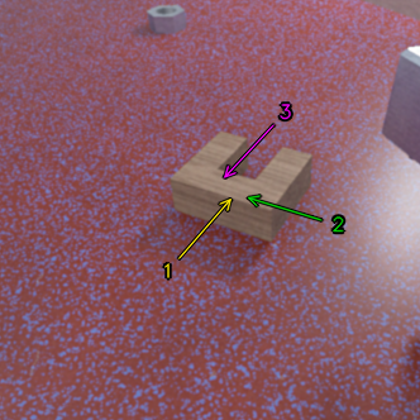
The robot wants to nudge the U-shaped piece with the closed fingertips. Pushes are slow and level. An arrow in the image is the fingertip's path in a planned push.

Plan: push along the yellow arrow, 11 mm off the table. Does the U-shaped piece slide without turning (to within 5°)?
Yes.
